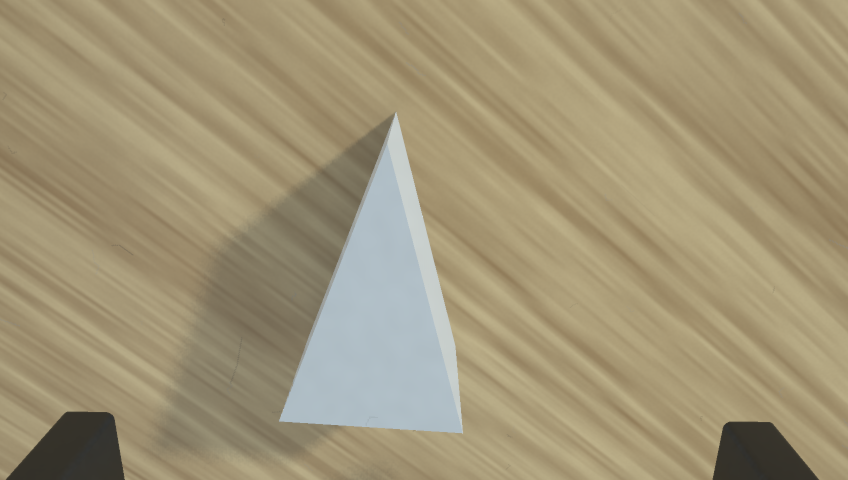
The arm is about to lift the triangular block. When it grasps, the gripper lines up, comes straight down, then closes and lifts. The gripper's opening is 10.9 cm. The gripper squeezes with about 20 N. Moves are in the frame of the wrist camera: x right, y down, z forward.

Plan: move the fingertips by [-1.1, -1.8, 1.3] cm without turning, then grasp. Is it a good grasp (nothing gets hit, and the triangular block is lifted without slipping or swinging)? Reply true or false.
false

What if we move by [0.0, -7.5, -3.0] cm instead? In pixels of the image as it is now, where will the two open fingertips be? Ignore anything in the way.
[27, 9] and [803, 22]

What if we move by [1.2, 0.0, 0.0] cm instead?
[187, 470] and [773, 479]
